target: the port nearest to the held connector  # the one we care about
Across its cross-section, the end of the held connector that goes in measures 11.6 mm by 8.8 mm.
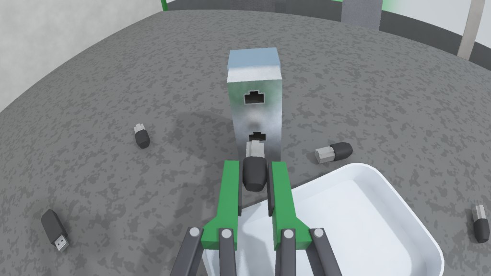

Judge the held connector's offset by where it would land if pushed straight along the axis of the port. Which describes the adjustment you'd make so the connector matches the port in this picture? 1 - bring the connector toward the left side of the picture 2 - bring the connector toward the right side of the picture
2
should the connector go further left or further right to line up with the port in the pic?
further right
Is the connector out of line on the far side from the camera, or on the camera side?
On the camera side, 2 mm.
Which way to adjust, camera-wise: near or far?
Far.
